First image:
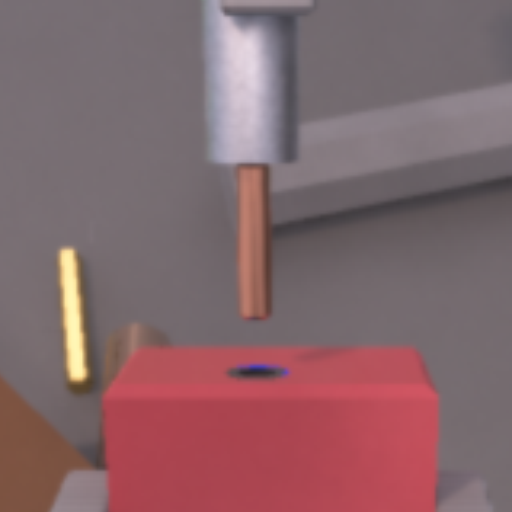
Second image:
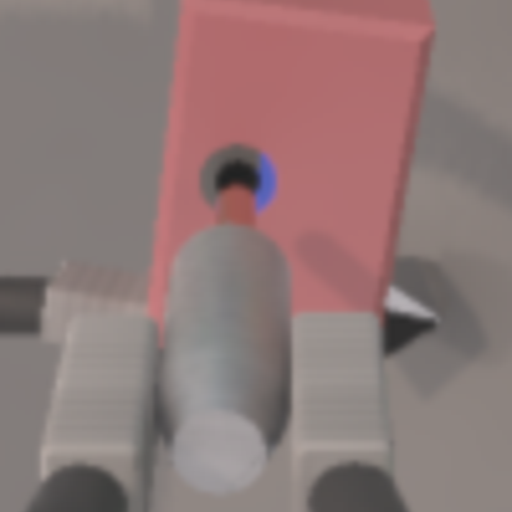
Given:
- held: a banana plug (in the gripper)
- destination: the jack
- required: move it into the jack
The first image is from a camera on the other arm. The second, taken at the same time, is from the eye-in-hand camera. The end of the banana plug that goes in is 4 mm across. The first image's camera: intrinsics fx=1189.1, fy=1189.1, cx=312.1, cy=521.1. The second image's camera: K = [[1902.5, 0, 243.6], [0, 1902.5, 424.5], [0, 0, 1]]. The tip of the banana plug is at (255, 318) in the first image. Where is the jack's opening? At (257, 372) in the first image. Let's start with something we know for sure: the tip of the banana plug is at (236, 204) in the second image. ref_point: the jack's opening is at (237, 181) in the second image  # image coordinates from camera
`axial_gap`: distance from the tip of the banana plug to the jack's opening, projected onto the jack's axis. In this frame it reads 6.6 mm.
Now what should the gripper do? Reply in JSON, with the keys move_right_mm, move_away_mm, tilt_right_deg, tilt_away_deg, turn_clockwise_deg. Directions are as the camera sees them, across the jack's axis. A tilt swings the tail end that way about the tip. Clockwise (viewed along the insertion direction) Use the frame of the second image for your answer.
{"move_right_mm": 0.0, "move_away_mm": 0.1, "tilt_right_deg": 0, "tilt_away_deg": 0, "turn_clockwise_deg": 0}
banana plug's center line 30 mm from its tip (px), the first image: (251, 47)
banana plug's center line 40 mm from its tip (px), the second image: (222, 395)
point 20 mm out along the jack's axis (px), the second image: (233, 260)
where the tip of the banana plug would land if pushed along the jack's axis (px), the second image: (237, 180)
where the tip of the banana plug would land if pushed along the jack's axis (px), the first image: (256, 372)
